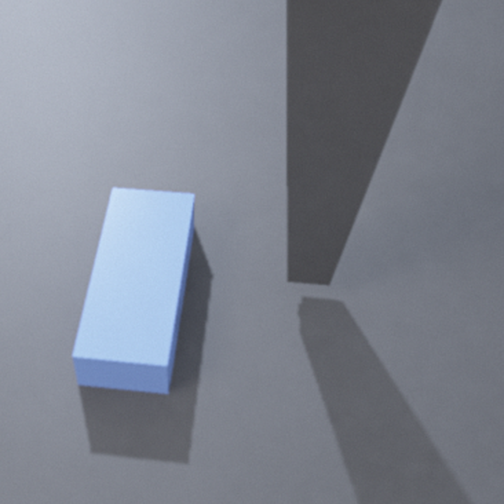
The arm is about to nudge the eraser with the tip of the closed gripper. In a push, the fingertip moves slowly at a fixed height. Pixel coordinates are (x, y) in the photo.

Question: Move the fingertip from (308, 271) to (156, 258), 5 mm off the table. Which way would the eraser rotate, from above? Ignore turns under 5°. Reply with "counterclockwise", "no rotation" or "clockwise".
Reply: counterclockwise
